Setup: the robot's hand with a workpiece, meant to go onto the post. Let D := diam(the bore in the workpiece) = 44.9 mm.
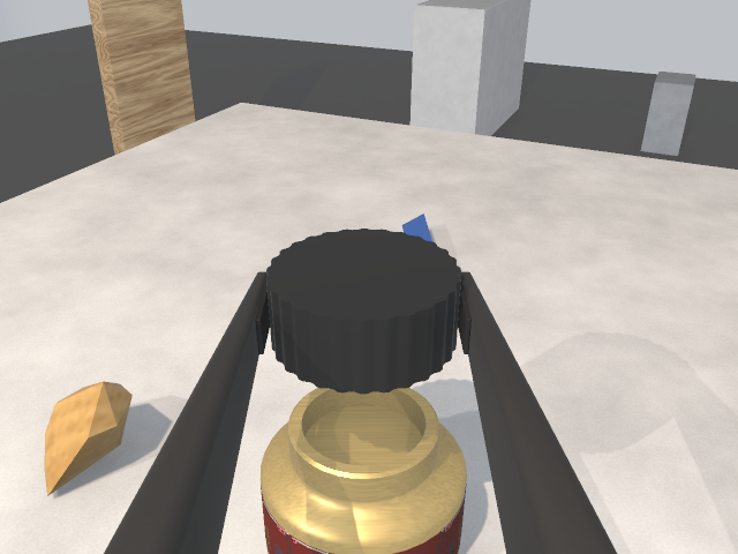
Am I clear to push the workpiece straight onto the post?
Yes. It's lined up and straight, so push it straight on.
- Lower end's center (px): [364, 336]
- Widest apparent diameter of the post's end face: 145 px
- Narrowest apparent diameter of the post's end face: 96 px
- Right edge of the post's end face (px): [436, 421]
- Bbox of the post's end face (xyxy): [291, 377, 436, 473]
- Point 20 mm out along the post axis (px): [364, 364]
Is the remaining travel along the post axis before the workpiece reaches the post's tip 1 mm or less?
No
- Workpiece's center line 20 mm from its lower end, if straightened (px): [364, 271]
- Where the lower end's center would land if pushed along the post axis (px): [363, 420]
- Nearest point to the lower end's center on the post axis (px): [364, 336]
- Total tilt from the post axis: 0 deg
